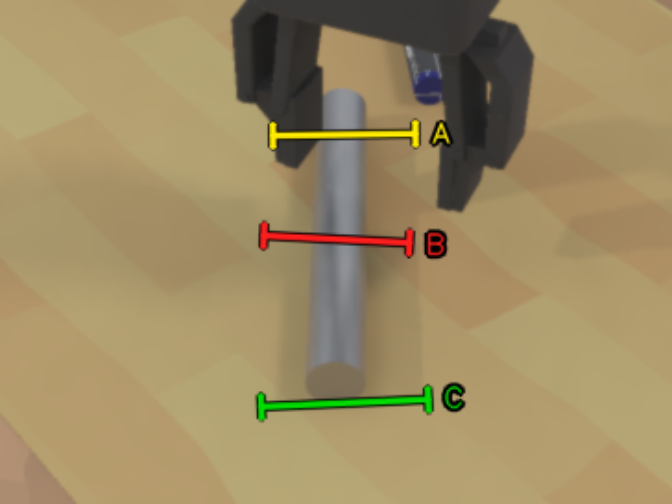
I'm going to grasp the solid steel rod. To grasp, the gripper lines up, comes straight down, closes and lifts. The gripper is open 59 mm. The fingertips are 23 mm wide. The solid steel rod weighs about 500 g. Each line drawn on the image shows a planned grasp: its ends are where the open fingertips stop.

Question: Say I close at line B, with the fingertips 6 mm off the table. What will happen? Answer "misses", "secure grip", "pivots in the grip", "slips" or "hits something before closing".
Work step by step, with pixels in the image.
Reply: Open fingertips: (263, 235) and (409, 242)
Way in: clear.
The fingers overlap it by 16 mm from their tips.
Width at the pads: 23 mm
Once gripped, the pads press on it head-on.
Weight: about 500 g
Center of mass: (339, 231), 1 mm horizontally from the middle of where it's gripped
The pads can hold that.
Answer: secure grip
